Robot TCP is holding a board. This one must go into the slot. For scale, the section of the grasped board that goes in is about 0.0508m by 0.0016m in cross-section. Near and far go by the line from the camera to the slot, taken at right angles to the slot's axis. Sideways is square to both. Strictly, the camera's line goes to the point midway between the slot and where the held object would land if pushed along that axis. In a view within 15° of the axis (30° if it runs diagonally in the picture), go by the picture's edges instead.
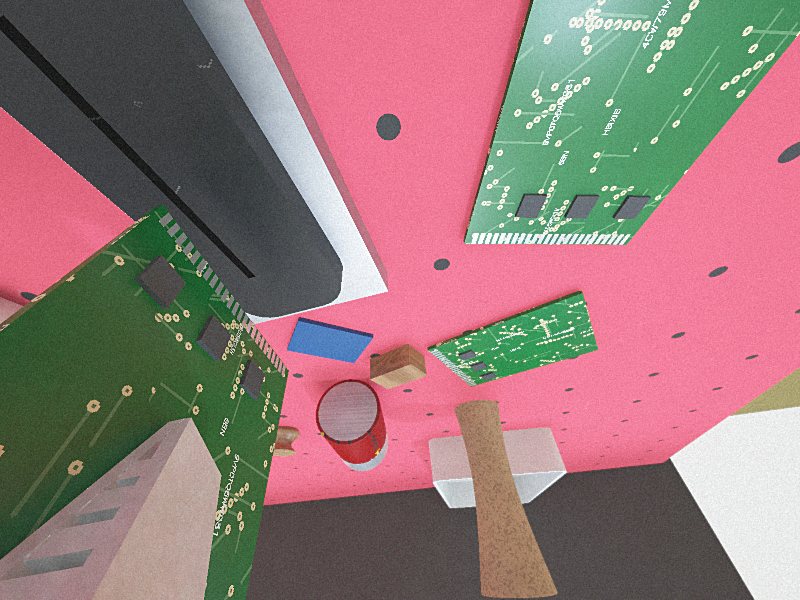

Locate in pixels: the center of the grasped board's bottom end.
(238, 307)

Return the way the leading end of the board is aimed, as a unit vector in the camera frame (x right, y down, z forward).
[-0.11, -0.63, 0.77]

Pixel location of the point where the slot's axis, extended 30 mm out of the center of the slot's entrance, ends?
(58, 309)

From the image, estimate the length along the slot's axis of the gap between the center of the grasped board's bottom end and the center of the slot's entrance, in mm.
10.7 mm

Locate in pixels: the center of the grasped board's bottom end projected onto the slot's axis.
(137, 222)

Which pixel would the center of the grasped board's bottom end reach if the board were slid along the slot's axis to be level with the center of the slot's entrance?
(250, 275)

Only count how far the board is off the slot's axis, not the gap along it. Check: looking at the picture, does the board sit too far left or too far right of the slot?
Too far right

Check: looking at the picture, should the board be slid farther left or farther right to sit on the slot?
Farther left

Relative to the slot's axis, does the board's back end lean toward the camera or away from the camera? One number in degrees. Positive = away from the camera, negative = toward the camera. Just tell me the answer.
-10

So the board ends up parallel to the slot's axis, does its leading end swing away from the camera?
No

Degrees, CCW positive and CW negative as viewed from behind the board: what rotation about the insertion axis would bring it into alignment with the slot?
6°

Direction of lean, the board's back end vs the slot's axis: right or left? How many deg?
Left, 3°

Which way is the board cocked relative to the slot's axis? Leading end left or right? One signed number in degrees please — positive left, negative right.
-3

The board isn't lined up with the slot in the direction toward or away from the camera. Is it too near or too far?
Too far

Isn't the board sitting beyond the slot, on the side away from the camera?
Yes
